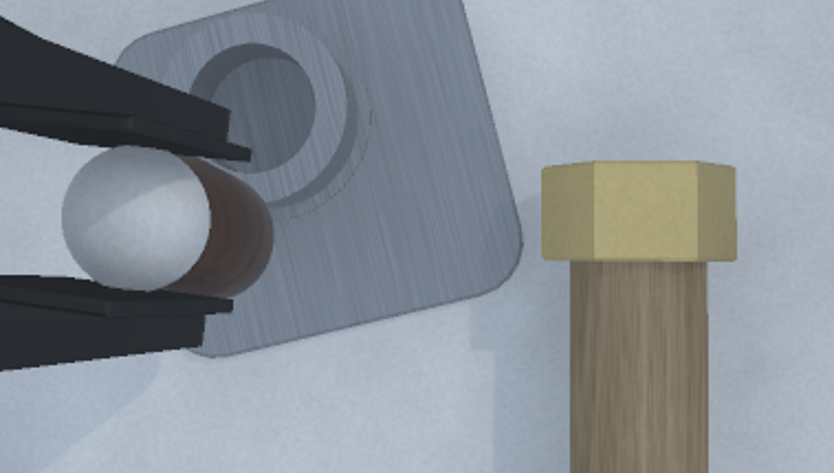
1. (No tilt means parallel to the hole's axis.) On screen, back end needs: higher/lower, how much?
Lower, 2°

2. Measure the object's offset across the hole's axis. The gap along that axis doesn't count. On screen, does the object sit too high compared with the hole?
No

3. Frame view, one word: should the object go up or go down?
up

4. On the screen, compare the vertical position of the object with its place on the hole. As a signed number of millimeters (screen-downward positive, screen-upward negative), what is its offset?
+20.8 mm

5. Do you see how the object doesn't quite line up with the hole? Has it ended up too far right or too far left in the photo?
It's ended up too far left.
